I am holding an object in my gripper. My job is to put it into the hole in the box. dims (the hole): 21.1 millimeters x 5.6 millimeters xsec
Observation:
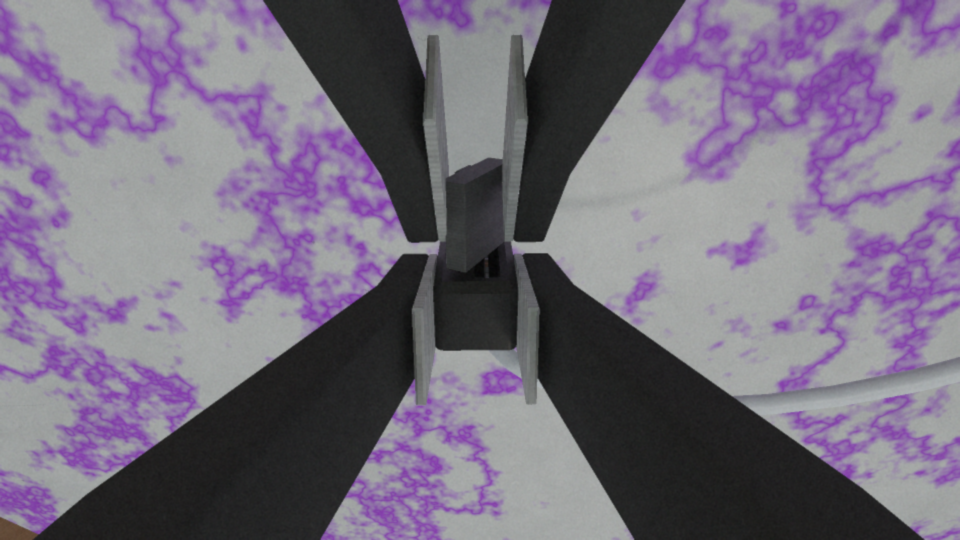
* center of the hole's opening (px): (486, 257)
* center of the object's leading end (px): (477, 254)
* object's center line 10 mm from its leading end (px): (477, 212)
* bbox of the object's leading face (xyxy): [445, 237, 505, 273]
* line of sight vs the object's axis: 67°
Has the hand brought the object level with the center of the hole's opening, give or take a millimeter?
yes
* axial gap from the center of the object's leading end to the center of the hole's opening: 1 mm
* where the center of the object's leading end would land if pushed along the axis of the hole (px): (477, 257)
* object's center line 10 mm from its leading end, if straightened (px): (477, 213)
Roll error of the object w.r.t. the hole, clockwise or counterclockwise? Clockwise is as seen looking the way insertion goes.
clockwise
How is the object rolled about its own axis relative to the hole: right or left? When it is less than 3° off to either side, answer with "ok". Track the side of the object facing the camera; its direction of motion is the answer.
left
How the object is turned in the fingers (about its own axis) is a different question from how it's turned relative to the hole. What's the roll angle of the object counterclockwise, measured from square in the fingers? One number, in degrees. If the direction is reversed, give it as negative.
-27
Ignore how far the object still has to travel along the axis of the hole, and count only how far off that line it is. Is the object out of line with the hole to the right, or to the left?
left
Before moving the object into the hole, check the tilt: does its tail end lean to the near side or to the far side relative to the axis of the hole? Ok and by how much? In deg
0°
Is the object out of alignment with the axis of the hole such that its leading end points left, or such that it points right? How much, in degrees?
0°
